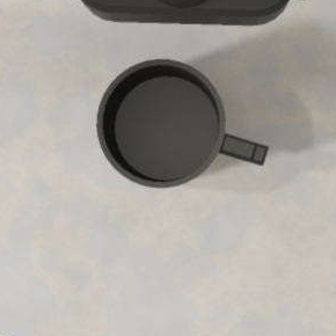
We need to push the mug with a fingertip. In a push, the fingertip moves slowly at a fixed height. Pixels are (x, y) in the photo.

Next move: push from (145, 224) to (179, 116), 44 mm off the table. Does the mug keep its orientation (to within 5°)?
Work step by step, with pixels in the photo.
In the photo, it goes mostly up.
The center of mass is at (173, 129).
The push's line passes through the center of mass.
Pushing up, through the center of mass, slides it with almost no turn.
Answer: Yes.
